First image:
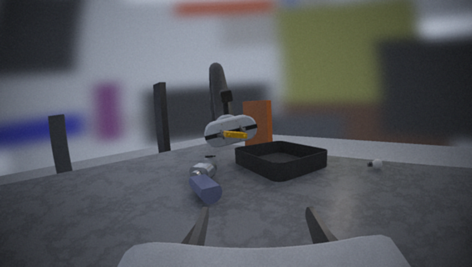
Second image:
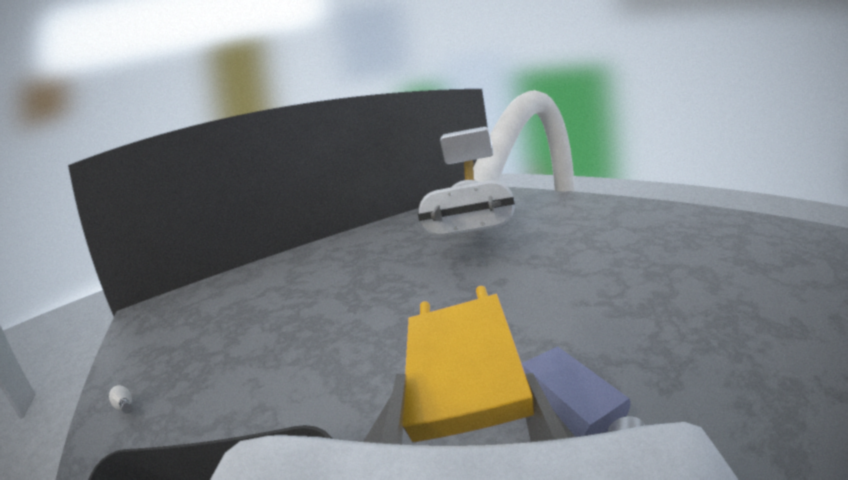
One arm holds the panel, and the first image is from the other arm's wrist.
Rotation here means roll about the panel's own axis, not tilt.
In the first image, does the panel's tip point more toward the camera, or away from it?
toward
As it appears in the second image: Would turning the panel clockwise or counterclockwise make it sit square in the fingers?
clockwise
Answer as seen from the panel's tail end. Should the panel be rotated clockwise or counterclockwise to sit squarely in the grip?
clockwise
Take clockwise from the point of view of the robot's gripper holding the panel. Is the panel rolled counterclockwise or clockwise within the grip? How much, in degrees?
counterclockwise, 18 degrees
